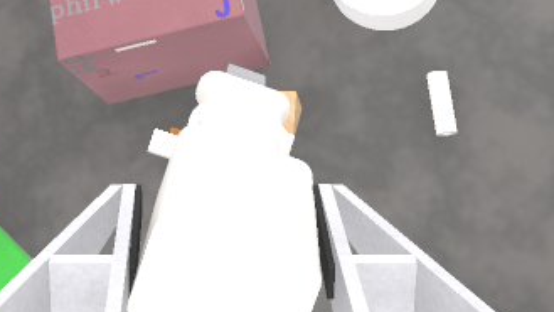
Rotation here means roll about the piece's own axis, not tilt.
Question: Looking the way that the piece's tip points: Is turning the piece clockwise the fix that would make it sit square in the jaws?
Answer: no
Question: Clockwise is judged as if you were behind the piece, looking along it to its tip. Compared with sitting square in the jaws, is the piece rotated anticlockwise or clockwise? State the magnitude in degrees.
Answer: 18° clockwise
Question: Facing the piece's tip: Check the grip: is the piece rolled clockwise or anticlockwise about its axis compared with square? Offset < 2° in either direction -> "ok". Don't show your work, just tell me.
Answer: anticlockwise
